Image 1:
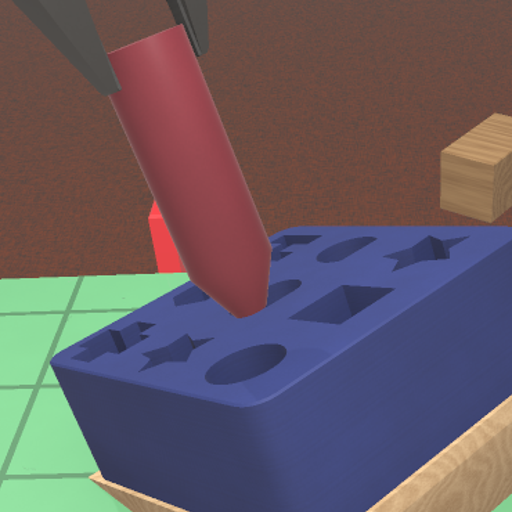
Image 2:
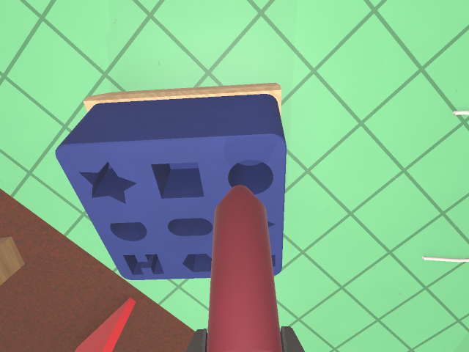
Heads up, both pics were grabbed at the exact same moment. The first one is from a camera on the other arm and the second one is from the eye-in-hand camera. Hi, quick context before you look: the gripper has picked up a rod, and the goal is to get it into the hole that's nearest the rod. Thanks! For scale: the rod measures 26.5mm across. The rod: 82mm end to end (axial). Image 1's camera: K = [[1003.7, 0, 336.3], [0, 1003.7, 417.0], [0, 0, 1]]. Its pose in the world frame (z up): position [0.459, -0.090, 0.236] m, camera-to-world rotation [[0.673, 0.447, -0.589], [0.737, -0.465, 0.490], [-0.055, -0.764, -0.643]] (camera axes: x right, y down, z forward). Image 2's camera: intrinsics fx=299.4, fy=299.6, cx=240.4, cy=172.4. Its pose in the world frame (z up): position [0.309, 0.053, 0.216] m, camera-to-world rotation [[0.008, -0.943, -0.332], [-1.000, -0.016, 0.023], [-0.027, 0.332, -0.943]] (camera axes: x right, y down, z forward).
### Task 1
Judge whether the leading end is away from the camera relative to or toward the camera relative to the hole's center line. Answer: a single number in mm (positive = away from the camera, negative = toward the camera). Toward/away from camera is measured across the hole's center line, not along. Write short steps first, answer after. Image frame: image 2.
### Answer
Image 2: leading end at (239, 191), hole at (250, 178)
Image 1: leading end at (250, 310), hole at (245, 363)
Let g be the gap along the axis, d the offset away from image 2's camera, and s the offset to the right in image 2
s ≈ -6.3 mm
In image 2 it looks 7.3 mm out along the axis: 0.64 g + 0.77 d + 0.02 s = 7.3
In image 1 it looks 14.8 mm out along the axis: 0.94 g + 0.31 d - 0.17 s = 14.8
Solving: g = 15.7 mm, d = -3.4 mm
So: -3.4
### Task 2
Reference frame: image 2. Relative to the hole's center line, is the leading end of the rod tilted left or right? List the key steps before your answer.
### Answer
Leading end at (239, 191)
50 mm back along its center line: (242, 275)
If it were straight, that would be at (238, 272)
The difference has a component of 3.5 px right
At about 2.38 px/mm, that's 3.5 / 2.38 = 1.5 mm
Its rear end leans asin(1.5 / 50) = 2° that way, so its leading end points left
So: left
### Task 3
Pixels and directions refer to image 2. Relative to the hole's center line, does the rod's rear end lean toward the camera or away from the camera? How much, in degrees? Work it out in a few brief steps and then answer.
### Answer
If it were straight, the rod would be seen about 42° from end-on
It's seen about 45° from end-on
Its rear end leans 45 - 42 = 3° away from the camera, so its leading end points toward the camera
So: 3 deg away
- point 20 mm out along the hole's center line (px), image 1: (224, 305)
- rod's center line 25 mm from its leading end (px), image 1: (219, 235)
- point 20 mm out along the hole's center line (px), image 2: (251, 201)
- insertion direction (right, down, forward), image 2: [0.01, -0.62, 0.78]
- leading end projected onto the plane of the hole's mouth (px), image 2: (240, 173)
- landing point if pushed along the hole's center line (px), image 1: (267, 355)
